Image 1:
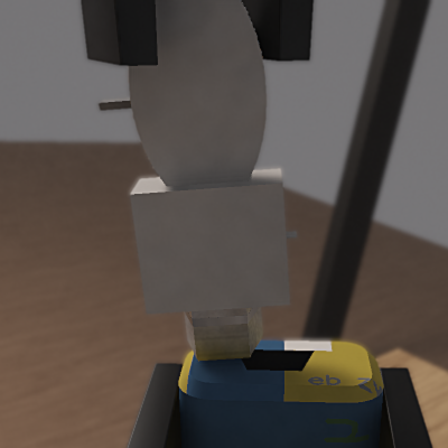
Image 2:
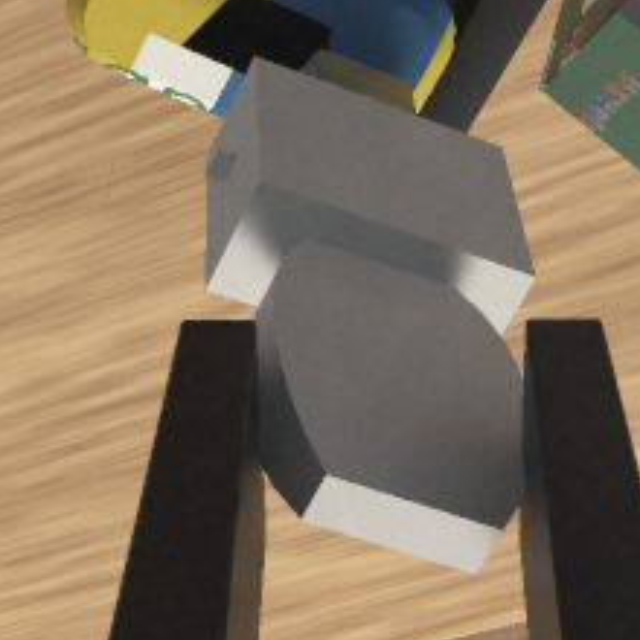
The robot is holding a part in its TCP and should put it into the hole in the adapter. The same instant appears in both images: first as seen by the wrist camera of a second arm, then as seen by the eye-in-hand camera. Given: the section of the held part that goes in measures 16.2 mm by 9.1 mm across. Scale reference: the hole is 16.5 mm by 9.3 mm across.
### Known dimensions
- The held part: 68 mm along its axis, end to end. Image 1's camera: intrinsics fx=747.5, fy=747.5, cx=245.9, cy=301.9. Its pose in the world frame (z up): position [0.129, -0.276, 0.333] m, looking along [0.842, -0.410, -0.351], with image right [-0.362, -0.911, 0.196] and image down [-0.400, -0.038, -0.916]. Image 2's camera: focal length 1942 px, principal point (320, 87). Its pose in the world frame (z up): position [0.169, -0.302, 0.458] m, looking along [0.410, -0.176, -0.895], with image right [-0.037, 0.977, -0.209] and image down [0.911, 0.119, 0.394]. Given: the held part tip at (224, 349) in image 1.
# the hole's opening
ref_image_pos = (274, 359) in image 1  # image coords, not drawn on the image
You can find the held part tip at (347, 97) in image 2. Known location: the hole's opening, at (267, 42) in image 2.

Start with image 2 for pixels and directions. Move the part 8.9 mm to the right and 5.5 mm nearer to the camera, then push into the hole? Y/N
No. That move goes the wrong way. Swing the part's back end 3.9° to the left, pivoting on its tip. Roll it 2.2° clockwise, as seen from its back end. Move the part 8.9 mm to the left and 5.5 mm nearer to the camera. Then guide it straight in.
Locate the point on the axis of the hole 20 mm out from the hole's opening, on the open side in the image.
(259, 130)
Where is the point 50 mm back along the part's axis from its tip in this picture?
(383, 380)
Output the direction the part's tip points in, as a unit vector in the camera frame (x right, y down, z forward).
[-0.05, -0.48, 0.87]
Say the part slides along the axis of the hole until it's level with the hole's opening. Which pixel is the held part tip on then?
(347, 91)
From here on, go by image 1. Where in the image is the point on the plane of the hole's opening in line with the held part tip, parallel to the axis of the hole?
(224, 355)
